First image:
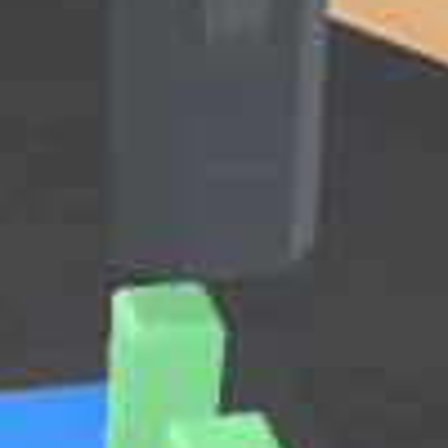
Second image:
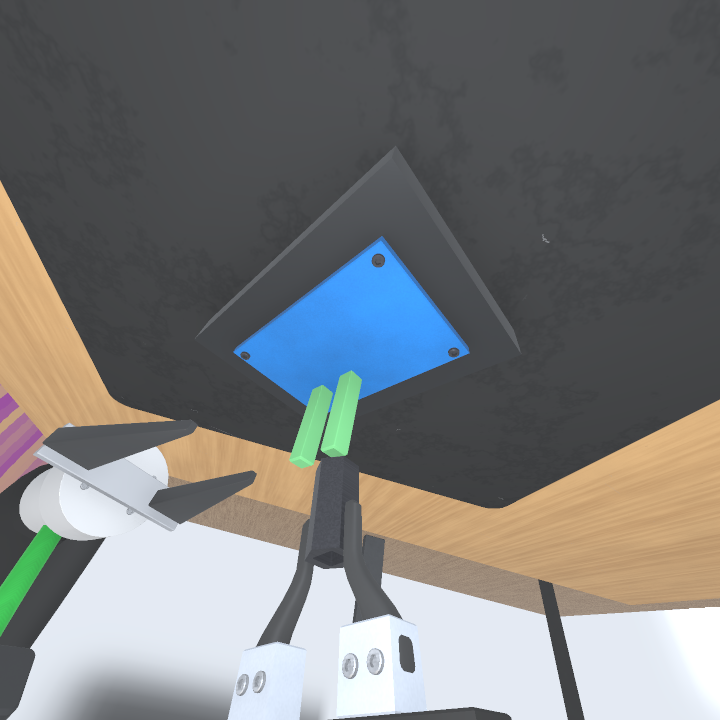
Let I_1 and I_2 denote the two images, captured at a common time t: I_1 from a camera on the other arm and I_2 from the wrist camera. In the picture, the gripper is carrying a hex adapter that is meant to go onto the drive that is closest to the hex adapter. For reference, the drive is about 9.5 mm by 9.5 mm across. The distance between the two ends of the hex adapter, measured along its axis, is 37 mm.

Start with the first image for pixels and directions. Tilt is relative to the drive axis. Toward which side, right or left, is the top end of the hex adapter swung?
left

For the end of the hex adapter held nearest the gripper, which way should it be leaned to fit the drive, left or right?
right

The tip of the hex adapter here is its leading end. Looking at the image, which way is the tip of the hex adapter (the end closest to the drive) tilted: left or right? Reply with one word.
right

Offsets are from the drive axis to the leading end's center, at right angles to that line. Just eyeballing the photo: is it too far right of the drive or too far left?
It's too far right.

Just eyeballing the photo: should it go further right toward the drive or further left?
It should go further left.

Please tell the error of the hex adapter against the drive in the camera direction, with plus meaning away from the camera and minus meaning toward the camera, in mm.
+1.2 mm

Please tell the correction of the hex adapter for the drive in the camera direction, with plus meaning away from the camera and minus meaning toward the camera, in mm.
-1.2 mm

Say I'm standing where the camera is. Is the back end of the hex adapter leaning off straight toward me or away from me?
Away

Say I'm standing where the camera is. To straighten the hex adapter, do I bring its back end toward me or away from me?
Toward

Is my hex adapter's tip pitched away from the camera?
No.
